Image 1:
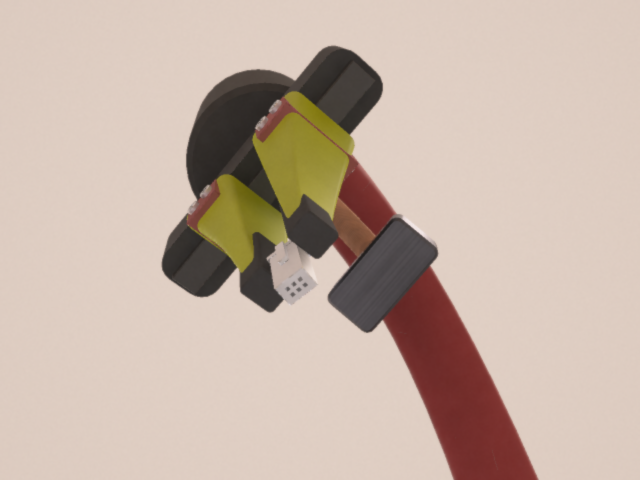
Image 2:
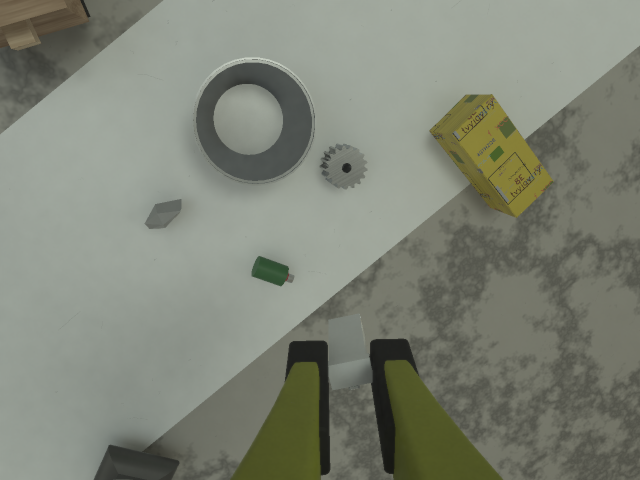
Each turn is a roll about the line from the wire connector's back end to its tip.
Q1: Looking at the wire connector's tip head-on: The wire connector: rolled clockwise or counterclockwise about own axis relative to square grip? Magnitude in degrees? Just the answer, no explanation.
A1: Clockwise, 11.6°
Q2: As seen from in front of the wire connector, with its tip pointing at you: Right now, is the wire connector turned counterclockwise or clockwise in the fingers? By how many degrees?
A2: Clockwise, 11.6°
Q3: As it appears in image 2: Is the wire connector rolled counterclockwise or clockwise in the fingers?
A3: Counterclockwise
